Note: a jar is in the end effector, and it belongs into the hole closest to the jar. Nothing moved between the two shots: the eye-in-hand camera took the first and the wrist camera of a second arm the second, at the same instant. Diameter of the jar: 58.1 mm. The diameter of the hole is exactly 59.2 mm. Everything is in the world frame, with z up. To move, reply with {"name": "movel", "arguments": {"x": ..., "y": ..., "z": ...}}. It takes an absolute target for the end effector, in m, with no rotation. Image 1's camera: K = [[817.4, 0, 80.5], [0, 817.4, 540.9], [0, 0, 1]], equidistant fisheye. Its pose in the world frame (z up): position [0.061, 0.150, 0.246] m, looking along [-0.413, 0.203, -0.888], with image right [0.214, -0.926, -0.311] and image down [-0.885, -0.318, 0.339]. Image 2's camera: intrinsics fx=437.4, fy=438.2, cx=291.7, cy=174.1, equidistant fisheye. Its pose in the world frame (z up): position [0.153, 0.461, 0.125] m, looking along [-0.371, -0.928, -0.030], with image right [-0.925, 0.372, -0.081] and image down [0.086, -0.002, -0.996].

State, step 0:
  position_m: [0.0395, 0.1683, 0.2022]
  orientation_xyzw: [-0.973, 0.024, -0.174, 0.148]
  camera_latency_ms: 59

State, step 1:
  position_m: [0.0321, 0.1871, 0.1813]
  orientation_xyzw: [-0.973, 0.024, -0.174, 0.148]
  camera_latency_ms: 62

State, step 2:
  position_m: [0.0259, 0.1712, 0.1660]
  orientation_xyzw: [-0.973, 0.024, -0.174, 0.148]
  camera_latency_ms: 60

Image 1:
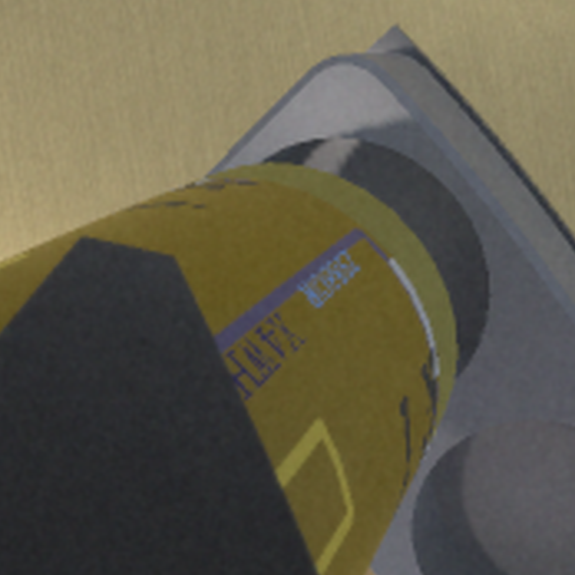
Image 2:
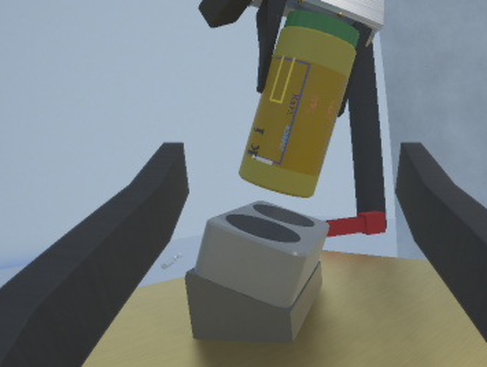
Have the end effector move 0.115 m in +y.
{"name": "movel", "arguments": {"x": 0.0259, "y": 0.2862, "z": 0.1660}}

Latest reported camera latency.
60 ms

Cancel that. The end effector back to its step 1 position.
{"name": "movel", "arguments": {"x": 0.0321, "y": 0.1871, "z": 0.1813}}

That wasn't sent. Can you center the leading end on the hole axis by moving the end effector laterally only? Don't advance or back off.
{"name": "movel", "arguments": {"x": 0.0256, "y": 0.1709, "z": 0.1660}}
